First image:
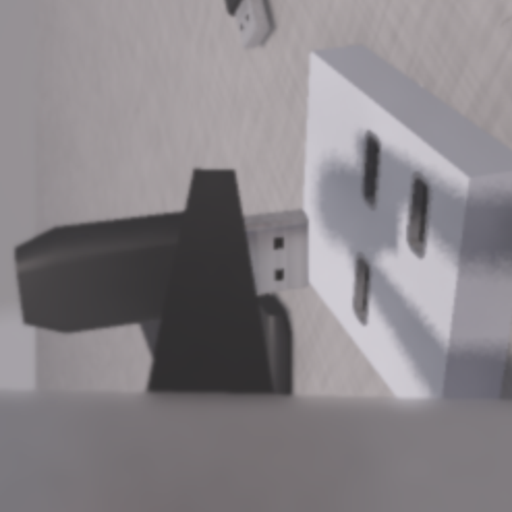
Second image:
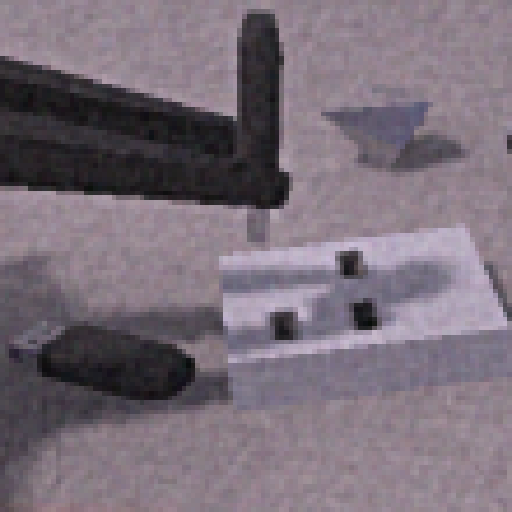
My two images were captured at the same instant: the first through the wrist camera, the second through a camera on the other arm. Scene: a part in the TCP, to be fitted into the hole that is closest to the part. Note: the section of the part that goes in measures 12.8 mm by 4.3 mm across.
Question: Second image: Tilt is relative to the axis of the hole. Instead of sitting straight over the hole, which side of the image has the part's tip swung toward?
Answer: Left
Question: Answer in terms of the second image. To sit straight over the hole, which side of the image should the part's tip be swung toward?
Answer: Right
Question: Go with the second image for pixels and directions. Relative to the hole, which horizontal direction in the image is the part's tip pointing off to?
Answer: Left
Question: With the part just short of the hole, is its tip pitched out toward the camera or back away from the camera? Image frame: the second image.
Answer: Out toward the camera
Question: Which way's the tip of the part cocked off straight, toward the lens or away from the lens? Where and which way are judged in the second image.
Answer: Toward
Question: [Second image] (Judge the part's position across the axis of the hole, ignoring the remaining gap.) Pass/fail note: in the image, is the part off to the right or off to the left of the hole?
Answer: Off to the left
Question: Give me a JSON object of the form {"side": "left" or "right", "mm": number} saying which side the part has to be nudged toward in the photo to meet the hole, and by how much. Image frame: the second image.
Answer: {"side": "right", "mm": 3.5}
